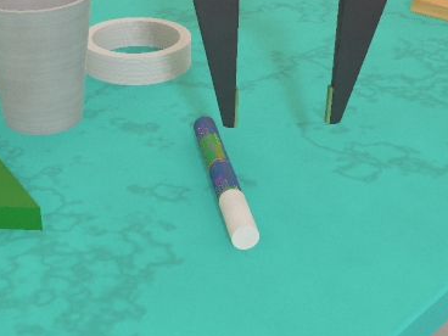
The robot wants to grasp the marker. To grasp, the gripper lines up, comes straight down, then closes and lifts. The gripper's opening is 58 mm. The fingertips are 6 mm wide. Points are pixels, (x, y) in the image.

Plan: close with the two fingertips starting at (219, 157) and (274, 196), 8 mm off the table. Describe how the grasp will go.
A finger hits the marker on the way in.
